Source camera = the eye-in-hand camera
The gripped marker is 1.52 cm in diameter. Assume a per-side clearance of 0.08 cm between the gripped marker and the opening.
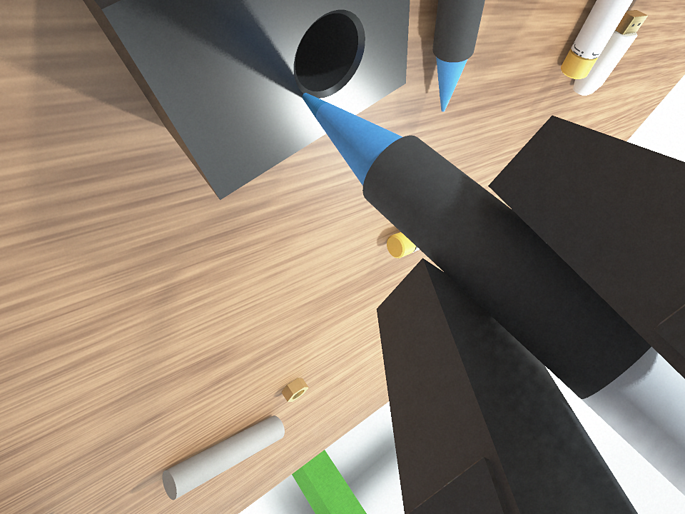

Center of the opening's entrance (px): x=330, y=57
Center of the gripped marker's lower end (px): x=304, y=96
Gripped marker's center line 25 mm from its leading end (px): x=378, y=158
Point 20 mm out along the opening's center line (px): x=390, y=106
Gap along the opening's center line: 0.2 mm
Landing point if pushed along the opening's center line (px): x=304, y=95

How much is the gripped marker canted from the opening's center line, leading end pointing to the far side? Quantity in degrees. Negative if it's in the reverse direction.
0

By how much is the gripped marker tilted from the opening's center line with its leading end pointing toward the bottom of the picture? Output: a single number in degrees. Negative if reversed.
2

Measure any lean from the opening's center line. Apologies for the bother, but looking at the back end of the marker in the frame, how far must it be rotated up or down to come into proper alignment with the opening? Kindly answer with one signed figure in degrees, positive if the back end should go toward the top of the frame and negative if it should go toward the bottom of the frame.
-2°
